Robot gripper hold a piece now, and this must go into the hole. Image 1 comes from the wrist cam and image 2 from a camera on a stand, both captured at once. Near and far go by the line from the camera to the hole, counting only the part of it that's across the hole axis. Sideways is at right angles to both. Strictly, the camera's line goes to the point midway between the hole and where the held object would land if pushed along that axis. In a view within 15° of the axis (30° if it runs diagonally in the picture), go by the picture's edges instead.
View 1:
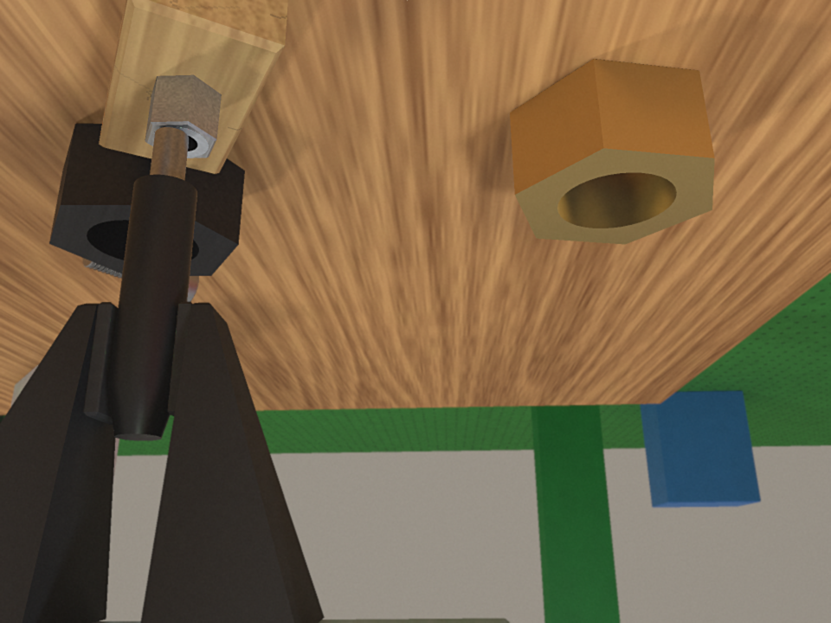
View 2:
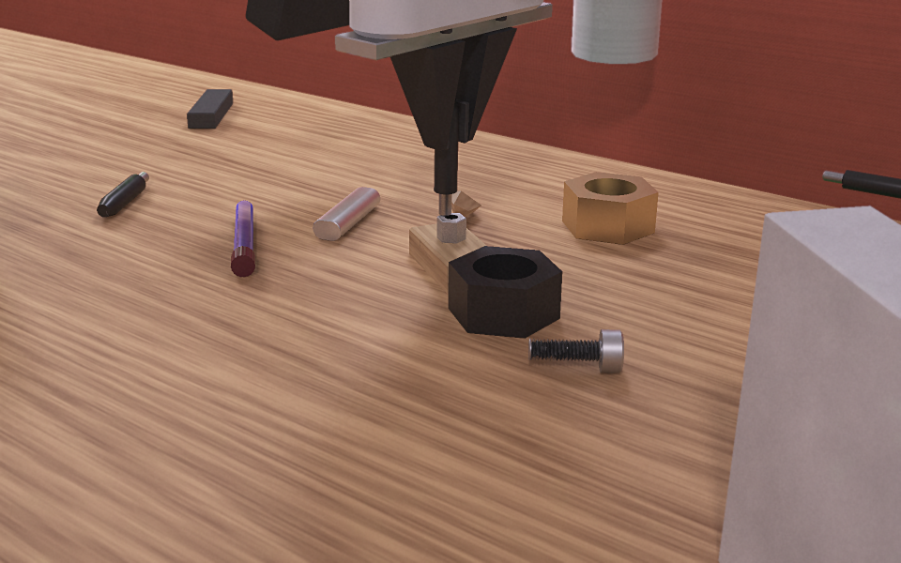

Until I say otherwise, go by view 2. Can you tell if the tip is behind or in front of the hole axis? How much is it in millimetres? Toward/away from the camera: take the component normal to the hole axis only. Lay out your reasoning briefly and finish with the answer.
View 2: tip at [445, 215], hole at [451, 217]
View 1: tip at [172, 132], hole at [180, 142]
Let g be the gap along the axis, d the offset away from view 2's camera, and s the offset to the right in view 2
s ≈ -2.7 mm
In view 2 it looks 0.8 mm out along the axis: 0.93 g + 0.36 d = 0.8
In view 1 it looks -1.4 mm out along the axis: 0.85 g - 0.46 d + 0.26 s = -1.4
Solving: g = 0.2 mm, d = 1.8 mm
Final answer: 1.8 mm behind

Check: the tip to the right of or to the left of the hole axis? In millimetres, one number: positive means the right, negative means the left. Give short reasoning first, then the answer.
Tip at [445, 215], hole at [451, 217]
Gap along the axis ≈ 0.2 mm
Pushed straight in, it lands at [445, 215]
Its miss has a component of 6.4 px to the left
Scale that way ≈ 2.35 px/mm
Offset = 6.4 / 2.35 = 2.7 mm
Final answer: -2.7
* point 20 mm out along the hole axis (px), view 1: [167, 246]
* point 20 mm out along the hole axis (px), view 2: [451, 172]
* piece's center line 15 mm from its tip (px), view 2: [445, 181]
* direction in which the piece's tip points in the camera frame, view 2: [-0.02, 0.91, 0.41]
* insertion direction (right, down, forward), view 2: [0.00, 0.91, 0.41]
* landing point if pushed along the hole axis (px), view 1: [172, 131]

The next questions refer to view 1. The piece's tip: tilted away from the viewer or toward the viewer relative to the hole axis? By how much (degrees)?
0°
